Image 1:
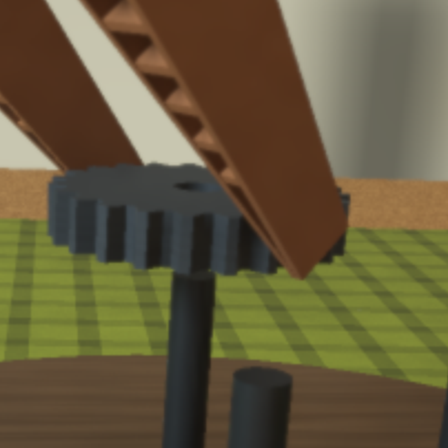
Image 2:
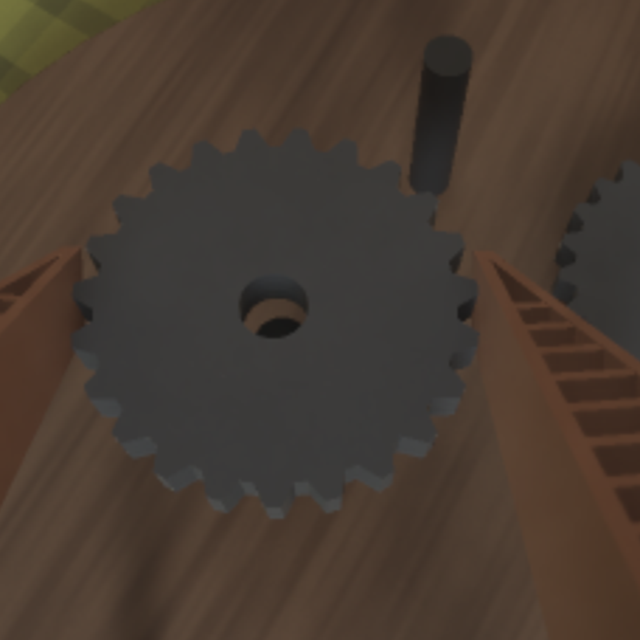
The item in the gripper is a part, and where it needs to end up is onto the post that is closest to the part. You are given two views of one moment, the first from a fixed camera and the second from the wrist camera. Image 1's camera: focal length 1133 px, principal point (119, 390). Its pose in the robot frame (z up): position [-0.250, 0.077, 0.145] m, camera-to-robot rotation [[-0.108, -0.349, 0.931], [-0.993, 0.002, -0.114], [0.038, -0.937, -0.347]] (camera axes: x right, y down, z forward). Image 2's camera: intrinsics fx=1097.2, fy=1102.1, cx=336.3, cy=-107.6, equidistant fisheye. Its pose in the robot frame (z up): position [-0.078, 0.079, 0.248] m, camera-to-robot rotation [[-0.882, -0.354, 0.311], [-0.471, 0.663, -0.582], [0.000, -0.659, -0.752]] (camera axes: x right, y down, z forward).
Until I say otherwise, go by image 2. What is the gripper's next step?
It's lined up and straight, so slide it straight on.
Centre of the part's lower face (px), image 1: (195, 238)
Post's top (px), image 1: (194, 274)
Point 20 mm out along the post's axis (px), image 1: (200, 166)
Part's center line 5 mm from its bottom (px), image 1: (197, 211)
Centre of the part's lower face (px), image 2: (277, 328)
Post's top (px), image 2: (281, 343)
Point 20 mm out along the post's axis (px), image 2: (275, 297)
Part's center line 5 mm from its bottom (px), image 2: (275, 317)
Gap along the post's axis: 6.7 mm
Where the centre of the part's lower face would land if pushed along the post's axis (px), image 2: (279, 343)
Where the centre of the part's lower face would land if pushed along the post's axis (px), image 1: (193, 273)
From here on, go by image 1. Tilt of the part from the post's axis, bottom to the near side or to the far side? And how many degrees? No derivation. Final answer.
0 degrees
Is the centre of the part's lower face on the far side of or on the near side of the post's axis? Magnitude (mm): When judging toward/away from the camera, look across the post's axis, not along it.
Far side, 0.3 mm
